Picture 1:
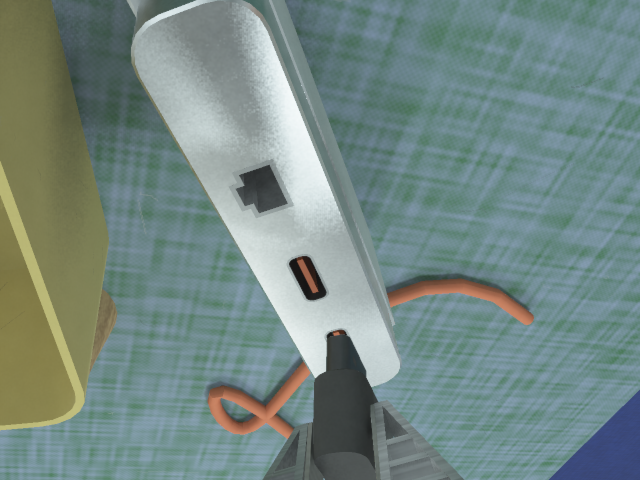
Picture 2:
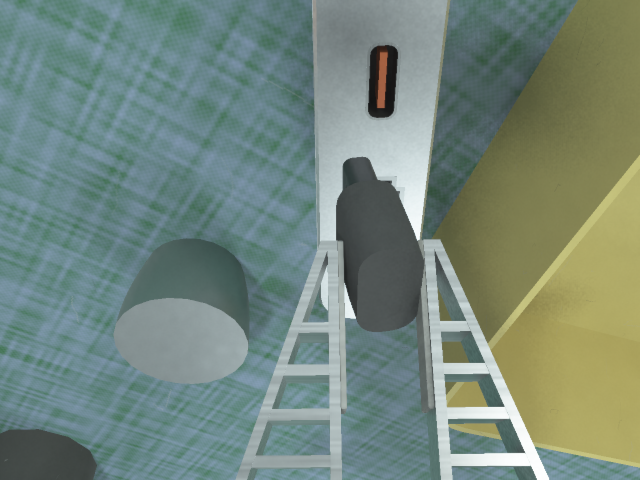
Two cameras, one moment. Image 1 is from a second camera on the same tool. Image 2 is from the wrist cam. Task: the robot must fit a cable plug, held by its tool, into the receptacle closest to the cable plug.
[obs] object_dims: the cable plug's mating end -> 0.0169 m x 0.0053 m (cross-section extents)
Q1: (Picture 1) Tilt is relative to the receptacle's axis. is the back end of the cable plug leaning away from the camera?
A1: yes
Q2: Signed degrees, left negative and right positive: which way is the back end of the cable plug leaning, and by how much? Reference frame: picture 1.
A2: -8.9°
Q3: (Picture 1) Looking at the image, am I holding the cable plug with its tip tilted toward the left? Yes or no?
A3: No
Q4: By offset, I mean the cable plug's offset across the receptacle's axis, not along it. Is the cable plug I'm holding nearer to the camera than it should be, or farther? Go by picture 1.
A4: It's nearer than it should be.
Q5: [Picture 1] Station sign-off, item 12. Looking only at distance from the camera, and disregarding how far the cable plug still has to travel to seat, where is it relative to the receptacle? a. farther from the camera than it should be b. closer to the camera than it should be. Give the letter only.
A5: b
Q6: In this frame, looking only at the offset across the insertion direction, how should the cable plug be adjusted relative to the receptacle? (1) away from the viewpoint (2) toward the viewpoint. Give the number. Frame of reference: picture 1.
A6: 1
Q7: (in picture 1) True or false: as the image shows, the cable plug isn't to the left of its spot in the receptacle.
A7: True
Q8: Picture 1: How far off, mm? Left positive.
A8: -5.9 mm
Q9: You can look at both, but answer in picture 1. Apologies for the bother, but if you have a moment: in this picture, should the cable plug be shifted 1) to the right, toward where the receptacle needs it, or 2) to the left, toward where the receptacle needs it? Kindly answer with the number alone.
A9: 2
